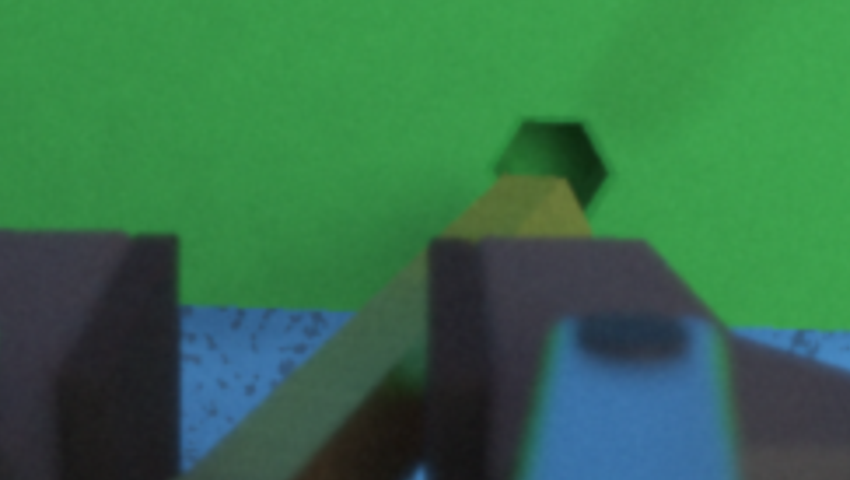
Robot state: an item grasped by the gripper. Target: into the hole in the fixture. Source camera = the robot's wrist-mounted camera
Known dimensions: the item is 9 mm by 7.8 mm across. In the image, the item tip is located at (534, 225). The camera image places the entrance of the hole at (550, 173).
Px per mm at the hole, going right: 12.5
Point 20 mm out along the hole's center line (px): (546, 235)
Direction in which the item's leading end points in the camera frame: [0.26, -0.19, 0.95]
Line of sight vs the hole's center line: 13°

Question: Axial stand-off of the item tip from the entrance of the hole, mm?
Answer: Hard to tell when looking along the axis: about 0 to 14 mm. A look from the side would help.
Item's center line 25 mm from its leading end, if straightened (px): (525, 323)

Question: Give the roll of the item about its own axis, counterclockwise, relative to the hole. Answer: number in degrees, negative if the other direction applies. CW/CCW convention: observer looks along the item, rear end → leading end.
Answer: 0

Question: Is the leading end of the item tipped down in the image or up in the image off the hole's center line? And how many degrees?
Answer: 1° down

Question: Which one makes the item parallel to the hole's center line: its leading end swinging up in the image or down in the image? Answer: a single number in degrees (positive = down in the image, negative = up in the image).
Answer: -1

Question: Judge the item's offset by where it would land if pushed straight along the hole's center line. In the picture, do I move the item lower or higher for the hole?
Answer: Move it higher in the picture.

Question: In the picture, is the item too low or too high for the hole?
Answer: It's too low in the picture.

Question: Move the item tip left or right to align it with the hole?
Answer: Right

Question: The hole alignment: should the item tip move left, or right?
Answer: Right
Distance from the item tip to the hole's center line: 1.8 mm
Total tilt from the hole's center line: 10°
